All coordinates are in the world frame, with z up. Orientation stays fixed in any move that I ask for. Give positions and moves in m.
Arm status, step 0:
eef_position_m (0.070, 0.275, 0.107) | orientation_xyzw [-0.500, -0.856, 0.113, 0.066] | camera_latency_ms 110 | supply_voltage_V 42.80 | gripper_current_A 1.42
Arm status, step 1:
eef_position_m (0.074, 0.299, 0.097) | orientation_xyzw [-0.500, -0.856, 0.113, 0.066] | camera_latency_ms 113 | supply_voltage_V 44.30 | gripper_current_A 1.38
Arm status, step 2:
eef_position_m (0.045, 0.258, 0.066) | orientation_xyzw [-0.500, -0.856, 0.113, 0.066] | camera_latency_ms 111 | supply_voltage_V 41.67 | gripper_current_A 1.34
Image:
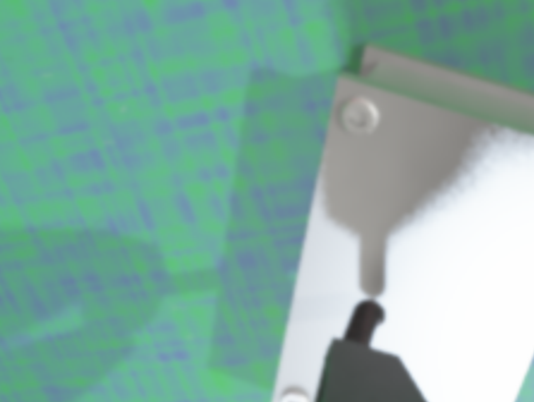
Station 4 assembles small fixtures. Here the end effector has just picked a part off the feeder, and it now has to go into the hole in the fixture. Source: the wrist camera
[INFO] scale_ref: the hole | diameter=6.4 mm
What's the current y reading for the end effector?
0.258 m
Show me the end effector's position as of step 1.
(0.074, 0.299, 0.097)
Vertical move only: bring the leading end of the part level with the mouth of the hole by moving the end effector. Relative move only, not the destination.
(0.000, 0.000, -0.005)
